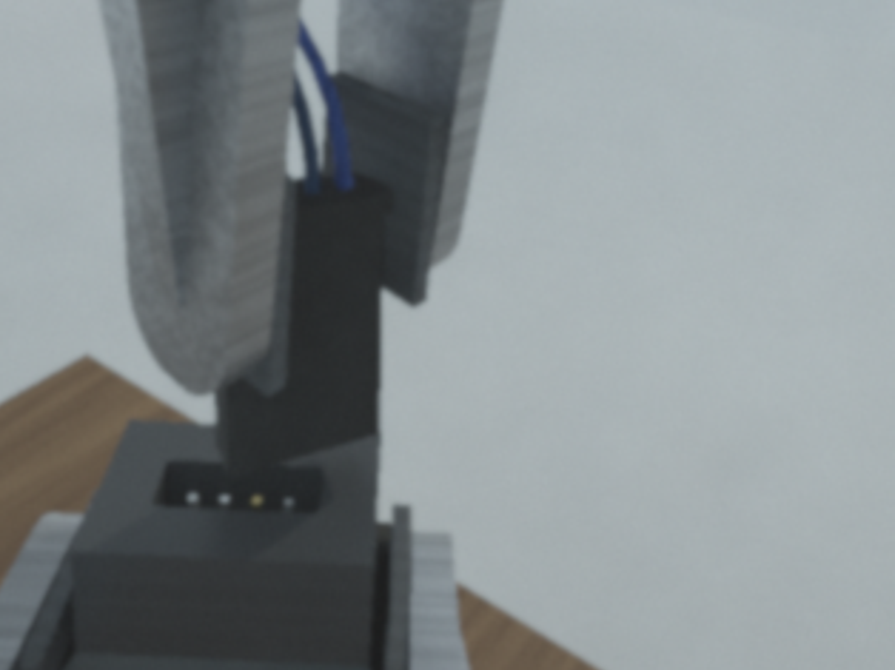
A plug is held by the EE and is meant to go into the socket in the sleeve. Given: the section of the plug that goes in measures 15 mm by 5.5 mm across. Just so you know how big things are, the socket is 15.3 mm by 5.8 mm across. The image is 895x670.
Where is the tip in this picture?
(299, 439)

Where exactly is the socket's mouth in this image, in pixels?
(240, 486)

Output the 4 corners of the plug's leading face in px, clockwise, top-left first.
(214, 444), (360, 403), (382, 435), (229, 480)

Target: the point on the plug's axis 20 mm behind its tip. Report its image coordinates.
(297, 245)

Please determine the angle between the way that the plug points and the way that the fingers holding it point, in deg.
8 deg

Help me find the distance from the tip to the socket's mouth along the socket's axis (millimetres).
3 mm

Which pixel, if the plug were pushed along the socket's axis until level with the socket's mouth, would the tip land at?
(298, 467)

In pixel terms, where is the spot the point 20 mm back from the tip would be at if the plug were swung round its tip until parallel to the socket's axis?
(304, 252)

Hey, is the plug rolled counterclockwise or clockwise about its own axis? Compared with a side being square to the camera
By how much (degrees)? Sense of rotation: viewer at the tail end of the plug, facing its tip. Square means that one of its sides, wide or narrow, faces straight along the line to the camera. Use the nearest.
counterclockwise, 19 deg

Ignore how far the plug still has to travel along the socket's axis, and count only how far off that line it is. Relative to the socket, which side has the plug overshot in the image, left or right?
Right

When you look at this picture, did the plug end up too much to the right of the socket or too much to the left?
right

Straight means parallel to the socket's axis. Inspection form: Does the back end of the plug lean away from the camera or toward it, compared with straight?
The back end leans 4° away from the camera.

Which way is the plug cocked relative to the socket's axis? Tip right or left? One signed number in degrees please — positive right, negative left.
2

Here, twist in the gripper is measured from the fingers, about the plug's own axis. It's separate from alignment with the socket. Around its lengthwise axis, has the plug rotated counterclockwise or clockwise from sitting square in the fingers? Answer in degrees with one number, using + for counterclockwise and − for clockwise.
-22

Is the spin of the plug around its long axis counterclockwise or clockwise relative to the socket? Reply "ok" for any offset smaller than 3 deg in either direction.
counterclockwise

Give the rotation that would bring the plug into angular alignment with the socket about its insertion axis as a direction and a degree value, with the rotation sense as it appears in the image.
clockwise 26 deg

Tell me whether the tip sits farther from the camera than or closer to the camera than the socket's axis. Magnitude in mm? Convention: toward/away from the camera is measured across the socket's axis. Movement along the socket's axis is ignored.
farther, 2 mm

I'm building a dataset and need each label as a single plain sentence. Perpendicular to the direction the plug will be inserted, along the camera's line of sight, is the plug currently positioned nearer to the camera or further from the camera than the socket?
It is positioned further from the camera.

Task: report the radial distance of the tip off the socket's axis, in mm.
6 mm
